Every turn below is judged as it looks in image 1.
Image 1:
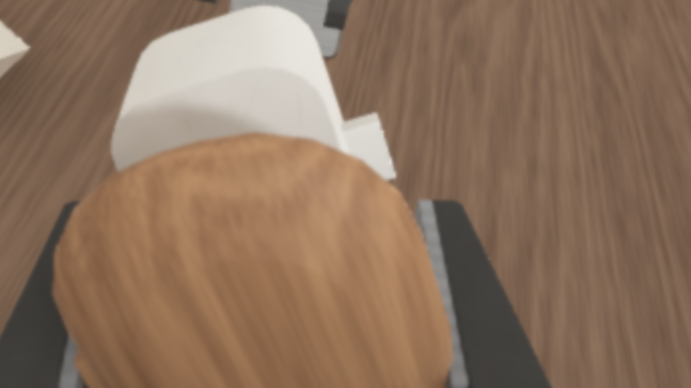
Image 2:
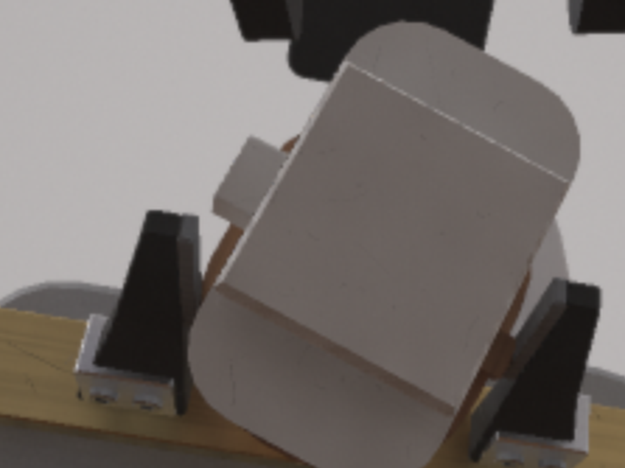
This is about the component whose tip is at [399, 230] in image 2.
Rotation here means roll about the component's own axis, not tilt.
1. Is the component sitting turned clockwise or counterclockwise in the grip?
counterclockwise
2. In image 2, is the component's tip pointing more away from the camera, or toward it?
toward
